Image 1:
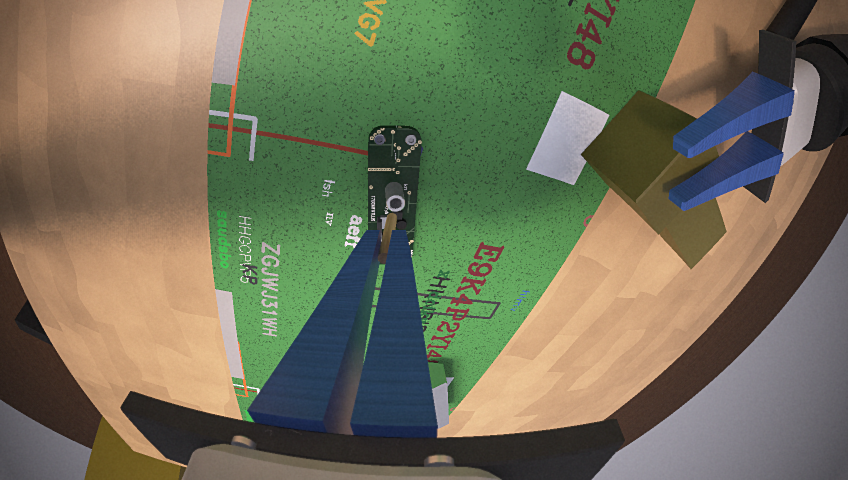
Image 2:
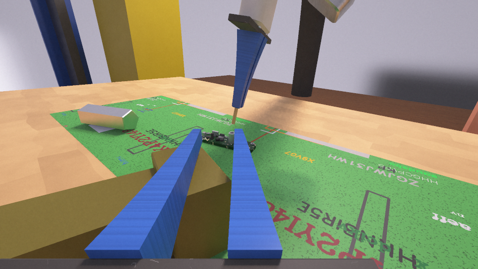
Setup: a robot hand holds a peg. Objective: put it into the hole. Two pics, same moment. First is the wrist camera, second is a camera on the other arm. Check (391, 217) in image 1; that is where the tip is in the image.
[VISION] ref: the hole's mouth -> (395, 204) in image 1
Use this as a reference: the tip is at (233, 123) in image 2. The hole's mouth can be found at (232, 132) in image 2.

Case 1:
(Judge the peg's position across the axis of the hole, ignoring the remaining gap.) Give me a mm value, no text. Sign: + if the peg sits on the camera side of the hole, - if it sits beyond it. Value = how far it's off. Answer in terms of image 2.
-2.3
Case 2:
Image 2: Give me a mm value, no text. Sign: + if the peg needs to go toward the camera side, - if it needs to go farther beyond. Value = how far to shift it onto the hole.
2.3
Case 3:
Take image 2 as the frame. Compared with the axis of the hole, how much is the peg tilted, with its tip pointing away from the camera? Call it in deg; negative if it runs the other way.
-4
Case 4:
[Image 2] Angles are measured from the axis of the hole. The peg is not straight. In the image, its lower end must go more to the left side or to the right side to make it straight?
right
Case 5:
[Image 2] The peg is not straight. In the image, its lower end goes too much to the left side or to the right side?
left
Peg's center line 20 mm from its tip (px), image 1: (387, 238)
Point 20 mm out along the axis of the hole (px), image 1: (399, 227)
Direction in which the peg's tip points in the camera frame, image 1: [0.00, -0.48, 0.88]
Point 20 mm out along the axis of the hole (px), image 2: (232, 118)
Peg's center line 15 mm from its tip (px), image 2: (235, 113)
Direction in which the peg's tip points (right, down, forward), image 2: [-0.21, 0.92, 0.32]
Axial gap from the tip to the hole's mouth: 12.2 mm
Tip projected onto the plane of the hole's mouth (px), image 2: (232, 131)
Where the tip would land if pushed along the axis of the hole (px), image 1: (390, 204)
